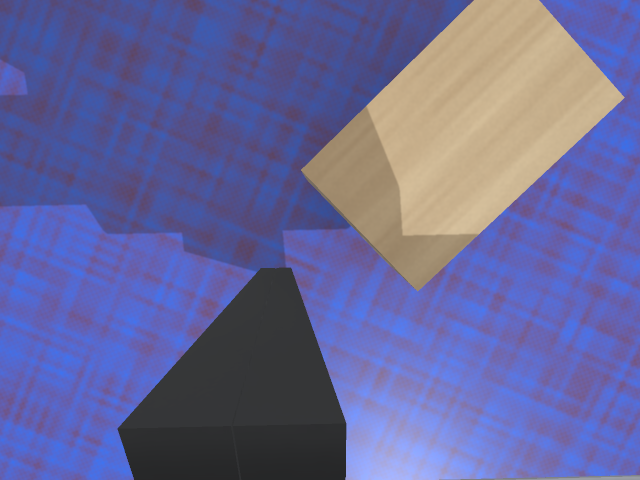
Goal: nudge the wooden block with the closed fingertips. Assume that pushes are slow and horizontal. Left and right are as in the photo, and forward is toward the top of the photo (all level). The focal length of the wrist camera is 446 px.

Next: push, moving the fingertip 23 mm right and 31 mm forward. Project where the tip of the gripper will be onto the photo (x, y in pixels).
[377, 162]

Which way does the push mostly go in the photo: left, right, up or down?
up

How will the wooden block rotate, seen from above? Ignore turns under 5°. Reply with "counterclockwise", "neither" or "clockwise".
clockwise

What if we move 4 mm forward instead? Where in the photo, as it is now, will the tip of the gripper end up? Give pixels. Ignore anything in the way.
[277, 273]

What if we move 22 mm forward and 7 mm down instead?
[279, 201]

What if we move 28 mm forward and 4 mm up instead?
[275, 171]
